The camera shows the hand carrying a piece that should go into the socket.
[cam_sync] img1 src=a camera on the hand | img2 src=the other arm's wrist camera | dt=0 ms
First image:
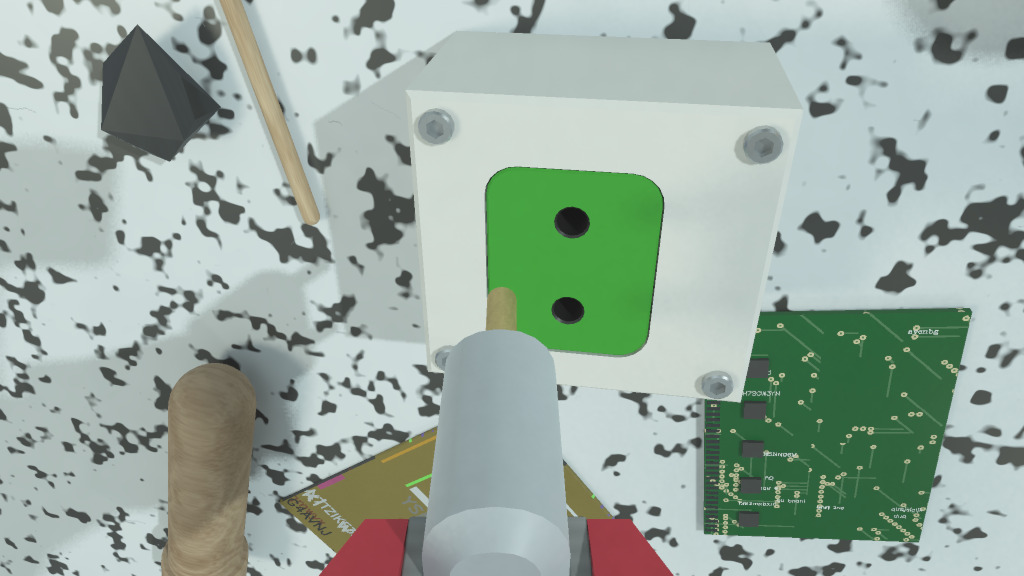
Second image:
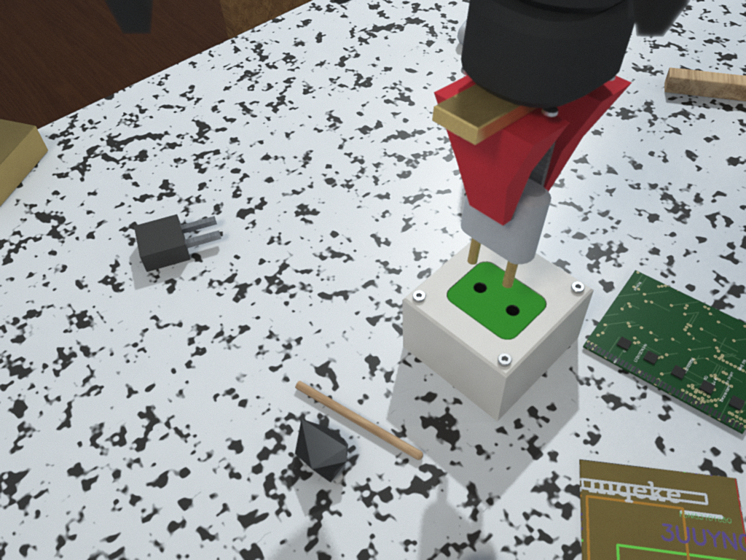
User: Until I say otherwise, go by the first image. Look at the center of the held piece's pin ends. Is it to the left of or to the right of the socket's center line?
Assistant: left
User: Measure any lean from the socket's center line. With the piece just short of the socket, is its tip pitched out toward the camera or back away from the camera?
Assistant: Back away from the camera
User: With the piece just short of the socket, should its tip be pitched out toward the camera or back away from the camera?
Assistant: Out toward the camera
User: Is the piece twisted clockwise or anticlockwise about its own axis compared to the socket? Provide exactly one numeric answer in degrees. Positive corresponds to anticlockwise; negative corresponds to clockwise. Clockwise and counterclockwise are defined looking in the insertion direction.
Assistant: 0
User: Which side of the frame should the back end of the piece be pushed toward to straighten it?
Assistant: Left
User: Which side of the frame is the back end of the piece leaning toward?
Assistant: Right
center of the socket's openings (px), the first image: x=569, y=268
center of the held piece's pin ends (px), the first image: x=502, y=348
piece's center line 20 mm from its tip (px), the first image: x=500, y=436
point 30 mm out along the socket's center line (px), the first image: x=552, y=369
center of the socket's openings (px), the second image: x=496, y=298
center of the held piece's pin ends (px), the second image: x=489, y=273
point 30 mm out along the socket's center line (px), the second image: x=502, y=256
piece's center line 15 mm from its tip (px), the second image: x=495, y=247
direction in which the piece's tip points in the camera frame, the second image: [-0.05, 0.71, 0.70]
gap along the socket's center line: 26.1 mm
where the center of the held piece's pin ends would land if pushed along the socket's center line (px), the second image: x=484, y=309
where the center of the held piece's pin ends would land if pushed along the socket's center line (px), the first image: x=525, y=264
